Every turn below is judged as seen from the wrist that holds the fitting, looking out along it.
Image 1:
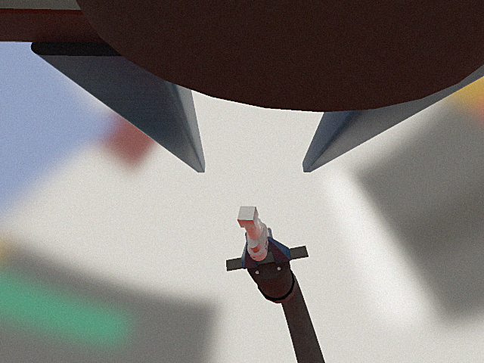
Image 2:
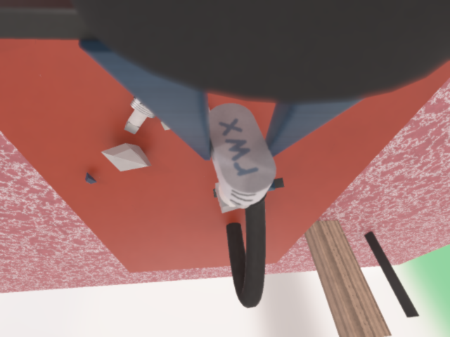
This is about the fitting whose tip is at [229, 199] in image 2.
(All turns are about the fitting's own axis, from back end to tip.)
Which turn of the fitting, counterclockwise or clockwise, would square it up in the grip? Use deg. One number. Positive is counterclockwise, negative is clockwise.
-16
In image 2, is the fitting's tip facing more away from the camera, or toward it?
away
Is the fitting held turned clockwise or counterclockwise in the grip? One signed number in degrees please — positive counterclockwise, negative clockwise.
16
